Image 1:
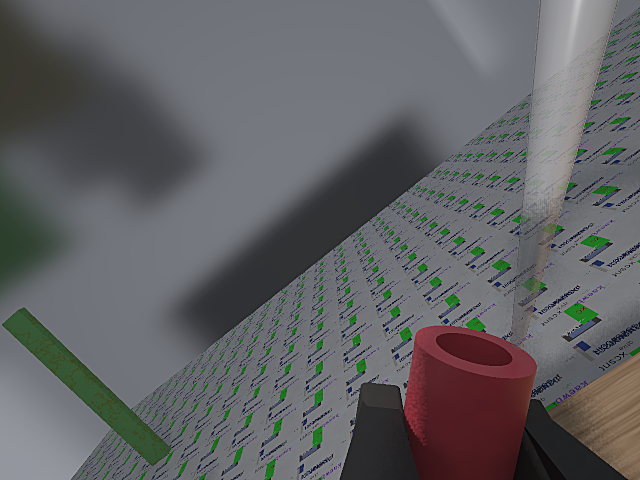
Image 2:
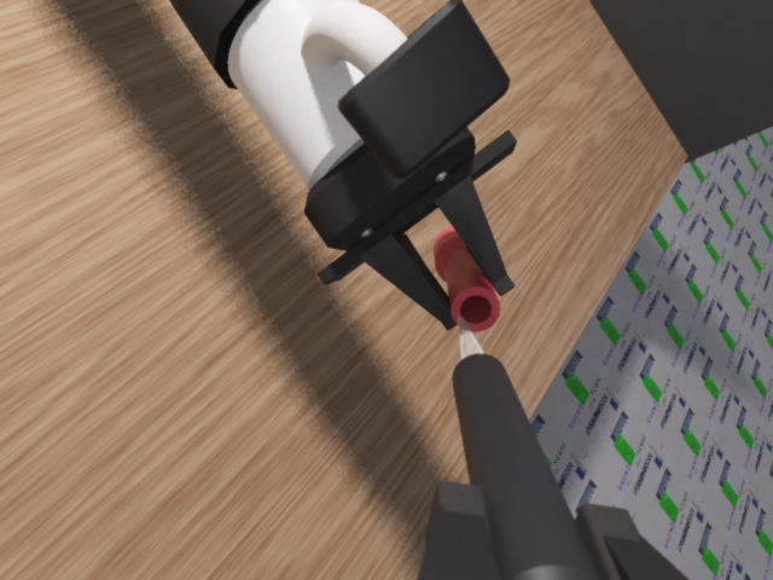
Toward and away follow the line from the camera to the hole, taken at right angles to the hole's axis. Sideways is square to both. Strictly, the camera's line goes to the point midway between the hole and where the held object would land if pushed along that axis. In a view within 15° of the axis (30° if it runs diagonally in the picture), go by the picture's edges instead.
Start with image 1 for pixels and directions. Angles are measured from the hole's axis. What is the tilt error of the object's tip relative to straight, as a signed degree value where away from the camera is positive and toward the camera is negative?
+6°

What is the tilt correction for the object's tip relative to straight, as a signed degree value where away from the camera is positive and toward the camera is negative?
-6°

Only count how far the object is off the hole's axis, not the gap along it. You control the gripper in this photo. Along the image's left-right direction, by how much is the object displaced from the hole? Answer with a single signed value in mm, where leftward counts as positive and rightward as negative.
-6.0 mm

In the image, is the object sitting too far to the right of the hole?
Yes
